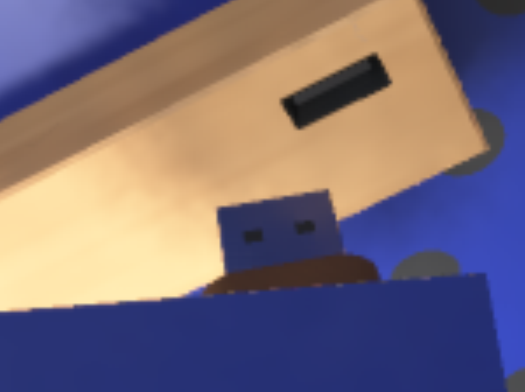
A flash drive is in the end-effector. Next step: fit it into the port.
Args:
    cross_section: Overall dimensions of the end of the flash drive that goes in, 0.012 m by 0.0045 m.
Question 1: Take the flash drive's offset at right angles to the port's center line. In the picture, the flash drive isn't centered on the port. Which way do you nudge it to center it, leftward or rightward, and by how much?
Rightward, 10 mm

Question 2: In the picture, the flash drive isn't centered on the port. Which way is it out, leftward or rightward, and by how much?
Leftward, 10 mm

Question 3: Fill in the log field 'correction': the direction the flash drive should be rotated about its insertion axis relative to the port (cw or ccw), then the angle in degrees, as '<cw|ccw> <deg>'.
ccw 20

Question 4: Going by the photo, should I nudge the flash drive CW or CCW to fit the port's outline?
Nudge it 20° CCW.

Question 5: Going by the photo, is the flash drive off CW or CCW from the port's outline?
It's off 20° CW.

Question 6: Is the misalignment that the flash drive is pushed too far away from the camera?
Yes

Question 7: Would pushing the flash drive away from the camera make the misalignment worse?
Yes
